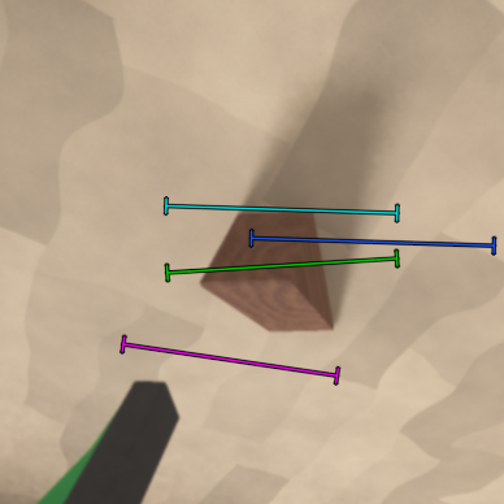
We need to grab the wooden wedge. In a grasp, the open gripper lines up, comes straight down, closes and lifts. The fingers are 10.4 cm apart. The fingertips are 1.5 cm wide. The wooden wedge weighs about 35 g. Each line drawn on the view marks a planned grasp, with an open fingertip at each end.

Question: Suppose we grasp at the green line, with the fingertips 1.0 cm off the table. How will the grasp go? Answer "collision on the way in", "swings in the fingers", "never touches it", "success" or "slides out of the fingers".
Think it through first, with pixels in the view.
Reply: Open fingertips: (167, 272) and (396, 258)
Way in: clear.
The fingers overlap it by 2.8 cm from their tips.
Width at the pads: 3.3 cm
Once gripped, the pads press on it head-on.
Weight: about 35 g
Center of mass: (278, 279), 0.3 cm horizontally from the middle of where it's gripped
The pads can hold that.
Answer: success
